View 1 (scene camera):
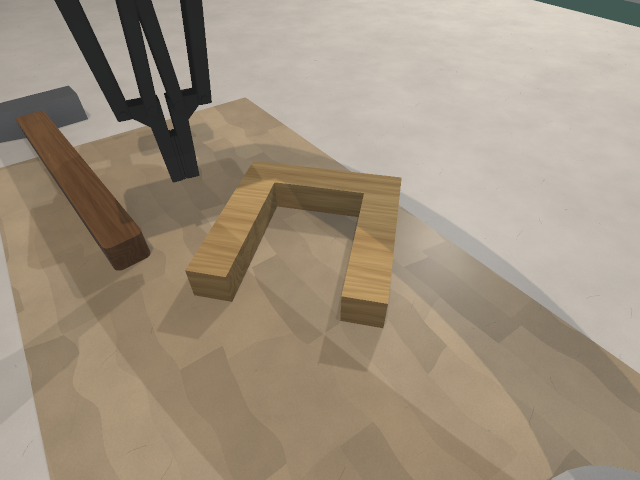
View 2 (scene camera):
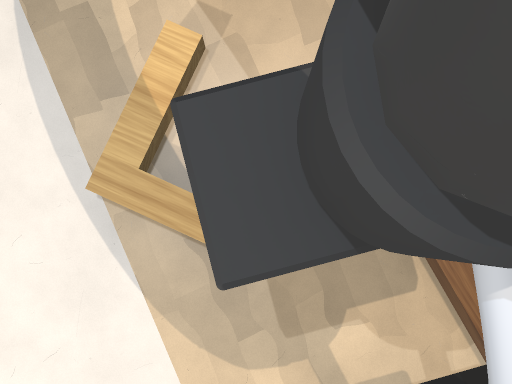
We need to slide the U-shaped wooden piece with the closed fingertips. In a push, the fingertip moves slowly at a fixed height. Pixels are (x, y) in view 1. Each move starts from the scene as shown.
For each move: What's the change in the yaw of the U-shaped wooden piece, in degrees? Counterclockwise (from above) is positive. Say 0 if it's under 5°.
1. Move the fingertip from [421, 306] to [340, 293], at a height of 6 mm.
-17
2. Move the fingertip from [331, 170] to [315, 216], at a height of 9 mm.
0
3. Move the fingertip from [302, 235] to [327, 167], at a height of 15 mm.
0
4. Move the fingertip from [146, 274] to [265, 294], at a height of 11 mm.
26
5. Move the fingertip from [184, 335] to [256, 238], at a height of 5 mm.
-18
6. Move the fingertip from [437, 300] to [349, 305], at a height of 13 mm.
-15
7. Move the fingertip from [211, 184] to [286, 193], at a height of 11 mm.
-14
